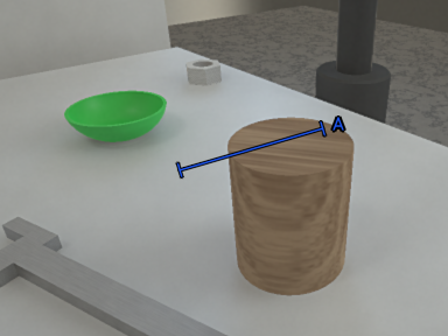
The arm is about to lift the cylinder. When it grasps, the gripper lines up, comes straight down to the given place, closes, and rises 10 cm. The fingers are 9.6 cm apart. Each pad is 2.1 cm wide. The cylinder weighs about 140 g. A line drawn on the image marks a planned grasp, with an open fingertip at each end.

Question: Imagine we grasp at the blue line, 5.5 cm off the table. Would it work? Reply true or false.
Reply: false
